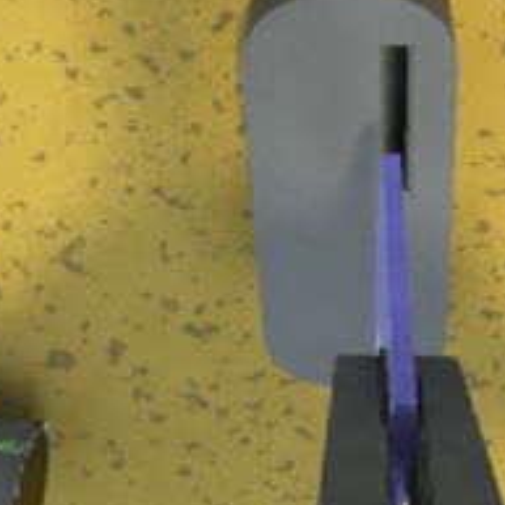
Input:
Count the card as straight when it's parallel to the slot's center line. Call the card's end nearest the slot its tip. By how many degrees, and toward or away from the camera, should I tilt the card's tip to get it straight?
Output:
5 degrees, away from the camera.
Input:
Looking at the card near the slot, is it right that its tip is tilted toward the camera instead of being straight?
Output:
Yes
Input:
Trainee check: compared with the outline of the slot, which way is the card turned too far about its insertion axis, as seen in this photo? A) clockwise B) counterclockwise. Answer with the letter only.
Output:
A
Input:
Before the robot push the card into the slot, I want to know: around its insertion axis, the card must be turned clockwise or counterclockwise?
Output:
Counterclockwise
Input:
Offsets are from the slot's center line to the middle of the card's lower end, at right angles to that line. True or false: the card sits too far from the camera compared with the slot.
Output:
True
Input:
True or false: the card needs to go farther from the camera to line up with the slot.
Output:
False
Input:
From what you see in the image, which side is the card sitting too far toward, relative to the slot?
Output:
The left
